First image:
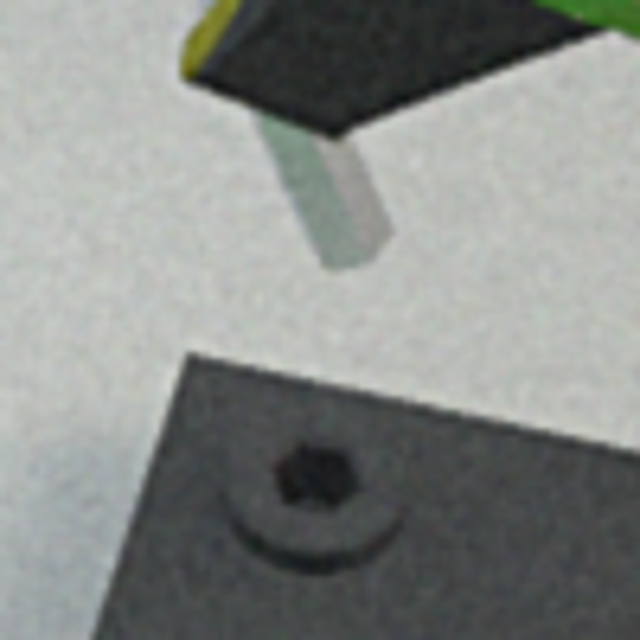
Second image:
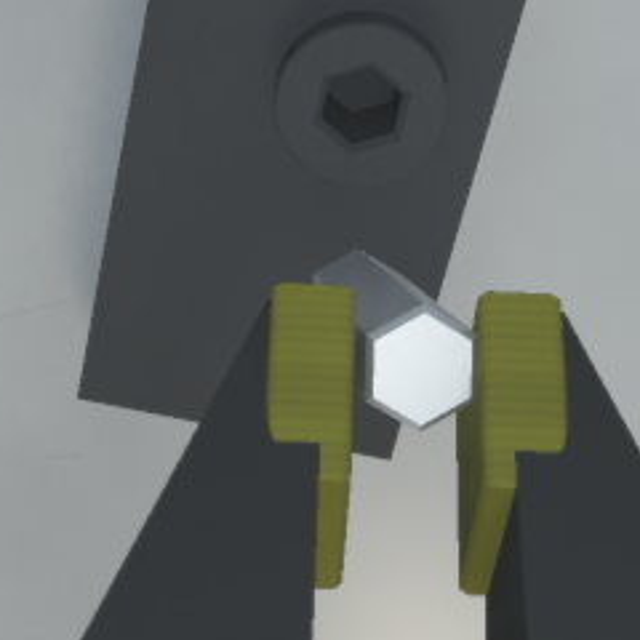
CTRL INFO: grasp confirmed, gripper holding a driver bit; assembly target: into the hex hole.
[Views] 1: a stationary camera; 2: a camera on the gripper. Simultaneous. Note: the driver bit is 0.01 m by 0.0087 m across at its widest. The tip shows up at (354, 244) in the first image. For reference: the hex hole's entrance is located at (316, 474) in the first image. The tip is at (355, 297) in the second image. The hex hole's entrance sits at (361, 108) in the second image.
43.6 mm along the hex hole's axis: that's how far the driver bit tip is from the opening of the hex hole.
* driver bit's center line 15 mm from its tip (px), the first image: (310, 147)
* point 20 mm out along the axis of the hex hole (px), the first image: (319, 369)
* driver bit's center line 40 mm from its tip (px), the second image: (422, 368)
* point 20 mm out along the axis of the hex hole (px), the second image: (362, 173)
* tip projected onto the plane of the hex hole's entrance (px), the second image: (355, 133)
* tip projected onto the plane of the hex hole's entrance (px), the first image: (344, 480)

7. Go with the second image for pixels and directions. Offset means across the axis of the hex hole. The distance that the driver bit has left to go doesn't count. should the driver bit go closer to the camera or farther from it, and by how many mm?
closer to the camera, 3 mm

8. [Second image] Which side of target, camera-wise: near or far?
Far.

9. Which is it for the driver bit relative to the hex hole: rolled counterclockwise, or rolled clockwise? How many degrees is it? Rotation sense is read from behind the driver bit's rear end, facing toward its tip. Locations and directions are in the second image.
counterclockwise, 11 degrees

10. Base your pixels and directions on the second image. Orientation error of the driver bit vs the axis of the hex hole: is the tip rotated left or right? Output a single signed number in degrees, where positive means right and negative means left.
-7

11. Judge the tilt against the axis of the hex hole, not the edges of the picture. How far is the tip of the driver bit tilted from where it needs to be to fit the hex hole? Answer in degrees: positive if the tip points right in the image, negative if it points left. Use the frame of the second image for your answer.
-7°

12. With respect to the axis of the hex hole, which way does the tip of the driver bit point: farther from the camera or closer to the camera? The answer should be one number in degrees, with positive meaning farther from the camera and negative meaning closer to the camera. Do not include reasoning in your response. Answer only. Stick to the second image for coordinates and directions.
20

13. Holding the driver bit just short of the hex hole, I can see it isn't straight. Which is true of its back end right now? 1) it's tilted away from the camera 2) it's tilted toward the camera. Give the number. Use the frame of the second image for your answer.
2
